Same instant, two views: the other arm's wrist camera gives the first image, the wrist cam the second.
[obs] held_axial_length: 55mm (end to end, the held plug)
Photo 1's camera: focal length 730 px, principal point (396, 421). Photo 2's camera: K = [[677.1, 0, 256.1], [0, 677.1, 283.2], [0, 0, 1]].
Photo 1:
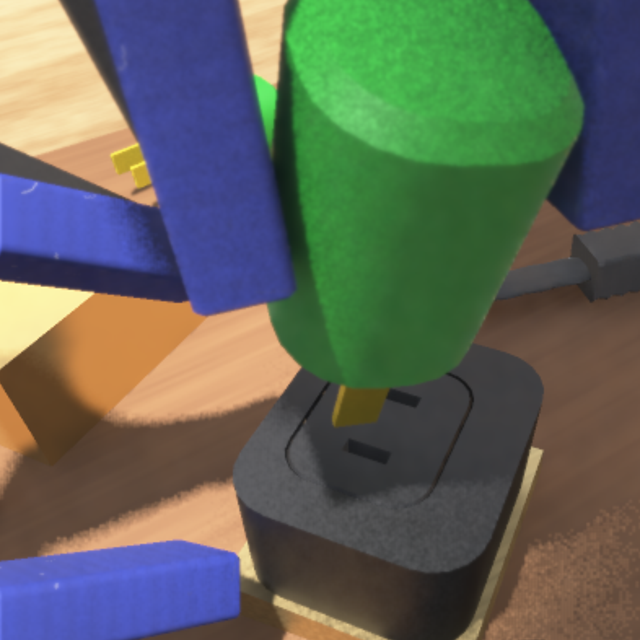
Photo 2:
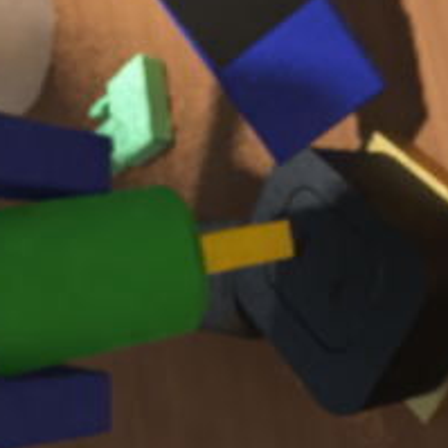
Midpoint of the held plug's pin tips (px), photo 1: (344, 384)
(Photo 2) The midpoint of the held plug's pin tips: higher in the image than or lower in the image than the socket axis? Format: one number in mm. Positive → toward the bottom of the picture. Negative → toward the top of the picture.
-6
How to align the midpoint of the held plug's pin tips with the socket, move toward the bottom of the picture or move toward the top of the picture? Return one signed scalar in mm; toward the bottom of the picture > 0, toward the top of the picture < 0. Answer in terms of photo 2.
6
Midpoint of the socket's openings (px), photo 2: (317, 268)
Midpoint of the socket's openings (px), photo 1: (382, 422)
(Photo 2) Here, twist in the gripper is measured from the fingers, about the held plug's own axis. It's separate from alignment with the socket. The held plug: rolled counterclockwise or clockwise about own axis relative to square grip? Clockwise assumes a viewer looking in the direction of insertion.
Clockwise
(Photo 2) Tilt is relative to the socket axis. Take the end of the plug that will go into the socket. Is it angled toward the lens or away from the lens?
Toward the lens
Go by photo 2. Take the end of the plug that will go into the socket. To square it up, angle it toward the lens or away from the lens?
Away from the lens
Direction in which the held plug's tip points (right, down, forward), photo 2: [0.90, -0.20, 0.39]
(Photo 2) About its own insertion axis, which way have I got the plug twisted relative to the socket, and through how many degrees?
Counterclockwise, through 38 degrees.
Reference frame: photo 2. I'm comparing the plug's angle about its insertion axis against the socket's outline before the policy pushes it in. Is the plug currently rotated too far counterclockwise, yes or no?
Yes.
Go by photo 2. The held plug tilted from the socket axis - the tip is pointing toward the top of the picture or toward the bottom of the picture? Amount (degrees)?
7° up
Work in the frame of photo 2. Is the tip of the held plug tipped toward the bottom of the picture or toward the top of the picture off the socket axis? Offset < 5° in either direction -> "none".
Up
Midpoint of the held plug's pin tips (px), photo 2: (275, 238)
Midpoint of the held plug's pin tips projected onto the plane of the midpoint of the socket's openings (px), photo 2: (316, 237)
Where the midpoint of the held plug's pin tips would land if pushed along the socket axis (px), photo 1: (346, 430)
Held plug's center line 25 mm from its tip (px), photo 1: (376, 269)
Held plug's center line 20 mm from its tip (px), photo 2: (172, 258)
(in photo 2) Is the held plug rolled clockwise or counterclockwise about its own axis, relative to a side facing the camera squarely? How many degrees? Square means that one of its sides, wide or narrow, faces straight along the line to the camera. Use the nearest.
3° clockwise
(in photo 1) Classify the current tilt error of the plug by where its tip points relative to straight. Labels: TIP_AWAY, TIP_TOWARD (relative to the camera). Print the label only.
TIP_AWAY
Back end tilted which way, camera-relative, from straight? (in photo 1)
Toward the camera.
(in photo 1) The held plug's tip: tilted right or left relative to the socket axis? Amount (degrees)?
11° left
